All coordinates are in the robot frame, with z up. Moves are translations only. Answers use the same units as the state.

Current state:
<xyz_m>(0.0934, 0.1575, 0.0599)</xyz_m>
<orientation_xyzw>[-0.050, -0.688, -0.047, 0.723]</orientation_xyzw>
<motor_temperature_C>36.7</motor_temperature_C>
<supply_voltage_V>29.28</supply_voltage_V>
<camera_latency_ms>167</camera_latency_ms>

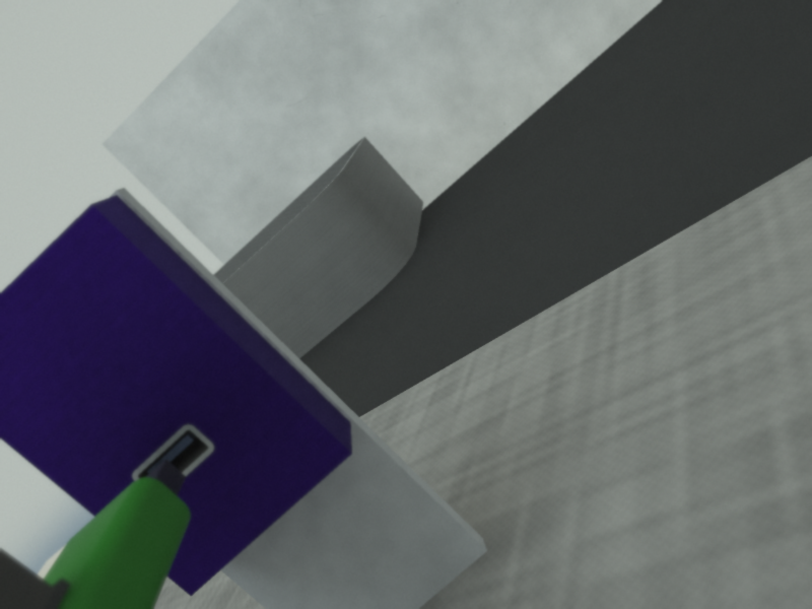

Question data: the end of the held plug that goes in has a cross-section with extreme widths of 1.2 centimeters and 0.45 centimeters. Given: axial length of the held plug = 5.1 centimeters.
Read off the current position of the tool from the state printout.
(0.0934, 0.1575, 0.0599)
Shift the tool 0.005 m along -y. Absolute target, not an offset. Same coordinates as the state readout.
(0.0934, 0.1525, 0.0599)
